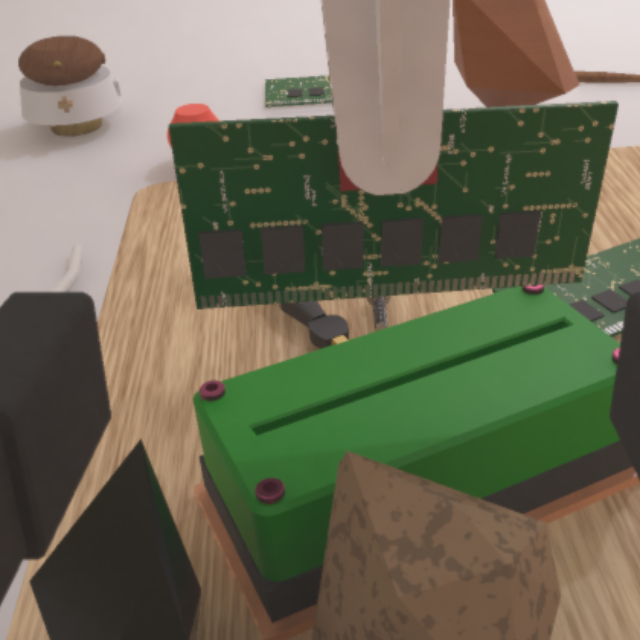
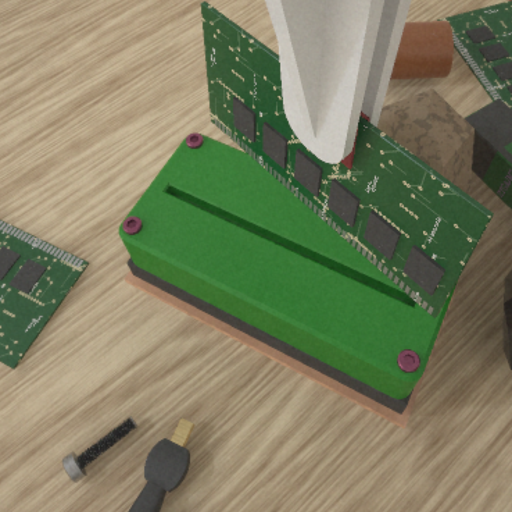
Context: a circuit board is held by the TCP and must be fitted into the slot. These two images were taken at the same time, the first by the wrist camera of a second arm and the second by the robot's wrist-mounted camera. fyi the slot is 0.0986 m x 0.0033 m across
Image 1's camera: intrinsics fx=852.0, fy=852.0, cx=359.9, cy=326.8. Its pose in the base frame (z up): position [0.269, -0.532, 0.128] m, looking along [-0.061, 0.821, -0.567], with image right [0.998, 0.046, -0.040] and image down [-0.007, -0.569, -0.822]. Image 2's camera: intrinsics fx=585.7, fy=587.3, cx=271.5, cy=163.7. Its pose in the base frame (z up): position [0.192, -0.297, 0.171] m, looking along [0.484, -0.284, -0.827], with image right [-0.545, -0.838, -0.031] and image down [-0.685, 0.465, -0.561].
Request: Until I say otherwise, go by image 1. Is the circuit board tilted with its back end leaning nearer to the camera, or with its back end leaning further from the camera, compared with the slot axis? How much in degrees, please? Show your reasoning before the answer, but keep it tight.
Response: If it were straight, the circuit board would be seen about 58° from end-on
It's seen about 52° from end-on
Its back end leans 58 - 52 = 6° nearer to the camera, so its bottom points further from the camera
Answer: 6° nearer
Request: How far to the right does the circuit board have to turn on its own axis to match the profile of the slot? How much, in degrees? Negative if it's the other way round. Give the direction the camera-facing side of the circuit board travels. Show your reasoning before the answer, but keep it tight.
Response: Across its bottom, its midline runs from (207, 307) to (570, 281)
Matched to the slot, that would run from (217, 348) to (543, 247)
So it's rolled about 20° to the left
Answer: 20
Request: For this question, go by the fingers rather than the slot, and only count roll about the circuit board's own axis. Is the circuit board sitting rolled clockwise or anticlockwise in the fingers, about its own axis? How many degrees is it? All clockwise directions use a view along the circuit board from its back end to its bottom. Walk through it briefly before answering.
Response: Across its bottom, its midline runs from (207, 307) to (570, 281)
Square in the fingers, that would run from (207, 304) to (572, 283)
So it's rolled about 1° anticlockwise
Answer: 1° anticlockwise
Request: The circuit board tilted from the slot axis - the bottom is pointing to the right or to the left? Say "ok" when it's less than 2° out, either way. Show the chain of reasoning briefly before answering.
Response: Bottom at (392, 294)
20 mm back along its center line: (394, 226)
If it were straight, that would be at (391, 222)
The difference has a component of 3.9 px to the right
At about 4.24 px/mm, that's 3.9 / 4.24 = 0.9 mm
Its back end leans asin(0.9 / 20) = 3° that way, so its bottom points to the left
Answer: left
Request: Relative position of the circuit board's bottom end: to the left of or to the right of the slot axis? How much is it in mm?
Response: 7.4 mm left
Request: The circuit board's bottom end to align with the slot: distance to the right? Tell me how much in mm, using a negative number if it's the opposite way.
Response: 7.4
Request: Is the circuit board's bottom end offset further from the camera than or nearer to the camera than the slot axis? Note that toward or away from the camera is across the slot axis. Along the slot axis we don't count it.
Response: nearer
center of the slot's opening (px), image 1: (421, 371)
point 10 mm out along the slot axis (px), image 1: (421, 342)
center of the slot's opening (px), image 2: (283, 241)
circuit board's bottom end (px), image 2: (310, 206)
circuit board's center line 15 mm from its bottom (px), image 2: (314, 176)
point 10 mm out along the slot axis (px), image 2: (282, 227)
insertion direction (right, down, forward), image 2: [0.03, 0.56, 0.83]
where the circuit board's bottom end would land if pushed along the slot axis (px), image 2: (308, 248)
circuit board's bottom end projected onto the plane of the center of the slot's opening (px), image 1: (394, 385)
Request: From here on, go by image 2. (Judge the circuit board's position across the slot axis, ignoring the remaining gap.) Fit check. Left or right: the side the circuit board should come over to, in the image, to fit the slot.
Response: Left
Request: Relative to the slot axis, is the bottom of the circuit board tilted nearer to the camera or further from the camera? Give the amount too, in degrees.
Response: 5° nearer
